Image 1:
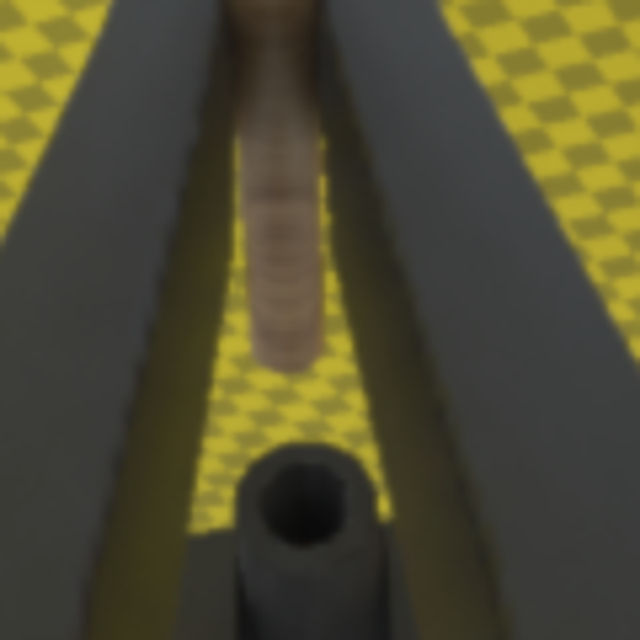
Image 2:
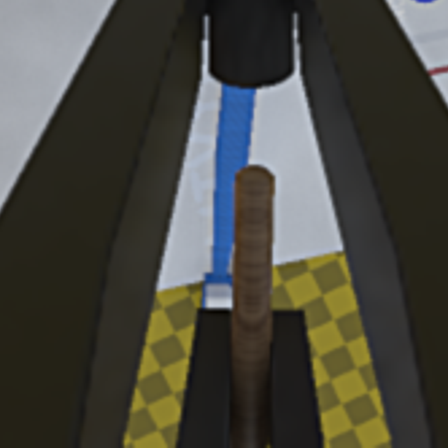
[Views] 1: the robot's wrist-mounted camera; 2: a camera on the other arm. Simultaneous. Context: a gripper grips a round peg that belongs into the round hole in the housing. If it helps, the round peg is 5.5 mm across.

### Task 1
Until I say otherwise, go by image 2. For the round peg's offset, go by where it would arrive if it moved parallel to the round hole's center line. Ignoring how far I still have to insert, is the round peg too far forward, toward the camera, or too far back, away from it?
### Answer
It's too far back.
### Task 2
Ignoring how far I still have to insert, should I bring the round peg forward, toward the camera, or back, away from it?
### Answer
I should bring it forward.
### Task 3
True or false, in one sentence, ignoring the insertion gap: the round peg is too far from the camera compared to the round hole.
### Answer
True, it is too far from the camera.
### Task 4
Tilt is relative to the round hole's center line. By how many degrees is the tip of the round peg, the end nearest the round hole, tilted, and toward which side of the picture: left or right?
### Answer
2° to the right
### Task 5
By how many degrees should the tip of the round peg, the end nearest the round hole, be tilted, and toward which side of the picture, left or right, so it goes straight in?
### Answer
2° to the left
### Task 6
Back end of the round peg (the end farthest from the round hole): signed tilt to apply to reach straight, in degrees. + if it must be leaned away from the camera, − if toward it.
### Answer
-2°
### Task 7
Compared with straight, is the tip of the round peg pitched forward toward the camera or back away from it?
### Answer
The tip is pitched forward toward the camera.
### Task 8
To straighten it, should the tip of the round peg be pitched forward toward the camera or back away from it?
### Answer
The tip should be pitched back away from the camera.
